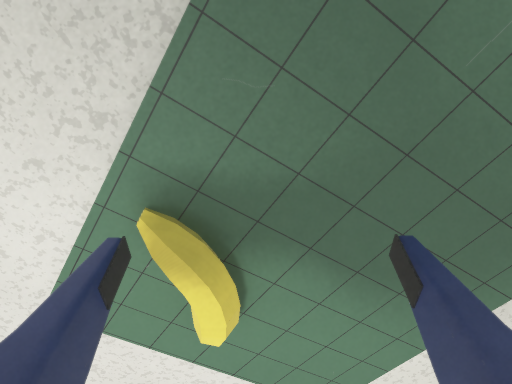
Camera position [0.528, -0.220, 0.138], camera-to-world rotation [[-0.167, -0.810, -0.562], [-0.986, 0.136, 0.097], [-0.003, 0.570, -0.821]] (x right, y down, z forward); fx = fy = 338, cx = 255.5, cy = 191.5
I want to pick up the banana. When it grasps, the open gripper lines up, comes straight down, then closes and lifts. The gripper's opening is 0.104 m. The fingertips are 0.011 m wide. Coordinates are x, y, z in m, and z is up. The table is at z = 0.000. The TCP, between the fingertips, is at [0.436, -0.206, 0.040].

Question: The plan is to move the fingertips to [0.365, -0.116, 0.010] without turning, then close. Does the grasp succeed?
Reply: No

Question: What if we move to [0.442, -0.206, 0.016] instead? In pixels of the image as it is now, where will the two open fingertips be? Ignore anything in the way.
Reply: [140, 199] and [375, 197]

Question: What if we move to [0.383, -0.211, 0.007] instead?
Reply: [191, 272] and [376, 270]
